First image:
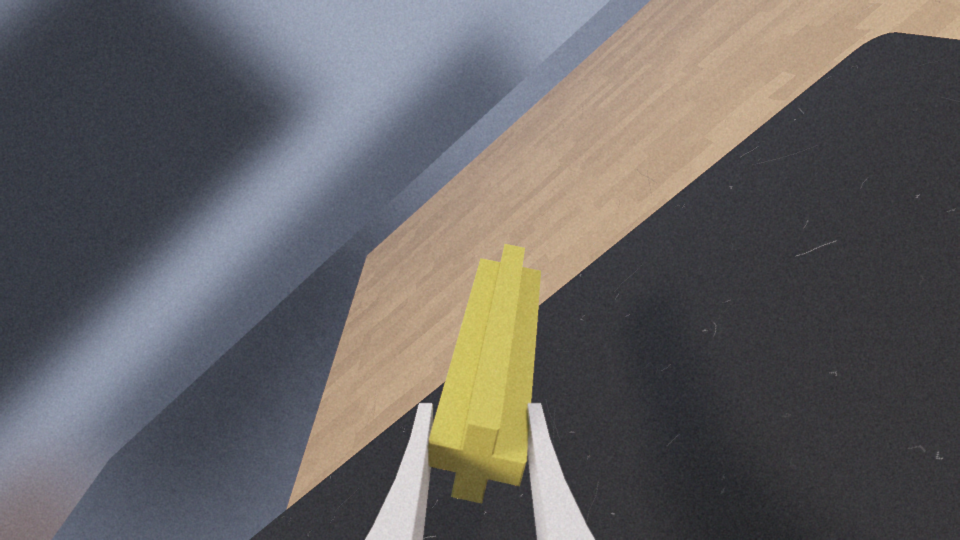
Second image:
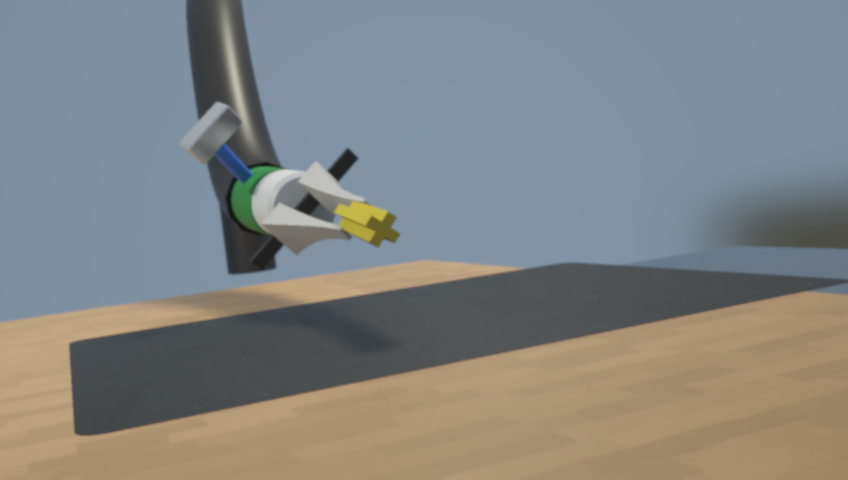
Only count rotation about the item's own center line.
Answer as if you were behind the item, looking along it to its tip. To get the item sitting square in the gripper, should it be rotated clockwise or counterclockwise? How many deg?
Counterclockwise, 10.0°
